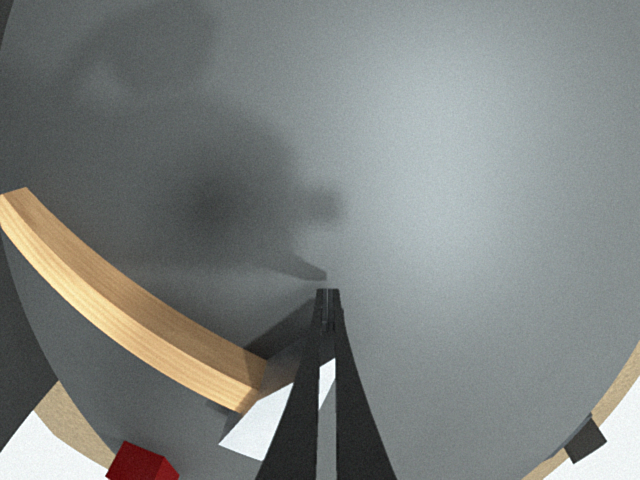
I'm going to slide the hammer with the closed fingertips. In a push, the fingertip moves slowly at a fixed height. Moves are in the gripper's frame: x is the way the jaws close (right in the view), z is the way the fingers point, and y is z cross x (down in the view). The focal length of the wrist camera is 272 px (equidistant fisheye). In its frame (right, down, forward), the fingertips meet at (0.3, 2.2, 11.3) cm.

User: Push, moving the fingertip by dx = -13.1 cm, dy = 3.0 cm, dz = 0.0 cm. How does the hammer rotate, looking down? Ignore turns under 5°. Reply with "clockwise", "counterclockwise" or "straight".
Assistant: counterclockwise

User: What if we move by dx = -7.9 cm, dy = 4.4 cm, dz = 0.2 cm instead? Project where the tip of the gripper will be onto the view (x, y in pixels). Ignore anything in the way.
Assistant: (186, 352)
